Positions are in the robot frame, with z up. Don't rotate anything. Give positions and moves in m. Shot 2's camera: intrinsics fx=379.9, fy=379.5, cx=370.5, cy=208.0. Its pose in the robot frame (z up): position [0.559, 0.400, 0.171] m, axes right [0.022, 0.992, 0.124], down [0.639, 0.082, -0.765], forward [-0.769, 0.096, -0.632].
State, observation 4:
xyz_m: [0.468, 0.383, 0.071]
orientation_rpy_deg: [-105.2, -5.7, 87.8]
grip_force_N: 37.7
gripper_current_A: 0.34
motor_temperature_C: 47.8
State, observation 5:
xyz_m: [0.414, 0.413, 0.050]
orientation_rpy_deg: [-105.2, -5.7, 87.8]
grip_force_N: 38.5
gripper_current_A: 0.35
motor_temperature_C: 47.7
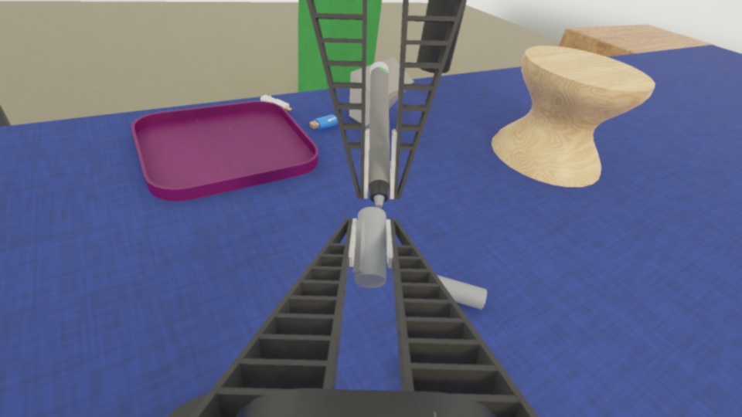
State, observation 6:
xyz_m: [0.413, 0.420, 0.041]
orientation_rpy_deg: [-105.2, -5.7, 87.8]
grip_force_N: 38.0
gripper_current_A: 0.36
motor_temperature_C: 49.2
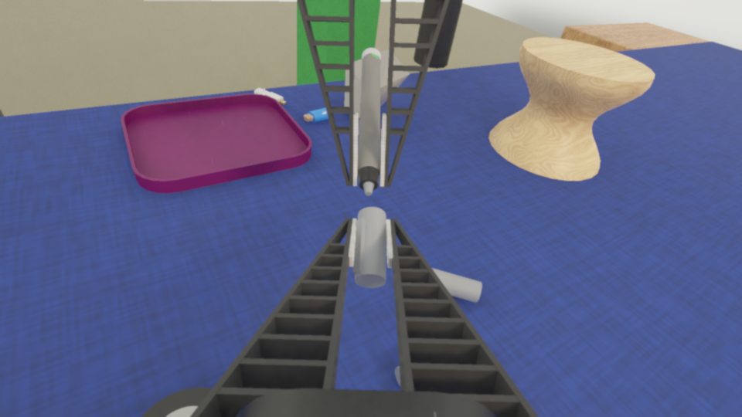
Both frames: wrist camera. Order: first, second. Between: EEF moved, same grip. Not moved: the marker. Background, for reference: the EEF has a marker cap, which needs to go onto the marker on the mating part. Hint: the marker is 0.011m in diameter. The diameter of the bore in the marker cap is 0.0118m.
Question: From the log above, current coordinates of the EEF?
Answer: [0.413, 0.420, 0.041]
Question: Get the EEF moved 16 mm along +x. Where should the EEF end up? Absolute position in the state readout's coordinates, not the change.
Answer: [0.429, 0.420, 0.041]
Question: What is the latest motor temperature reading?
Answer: 49.2 C
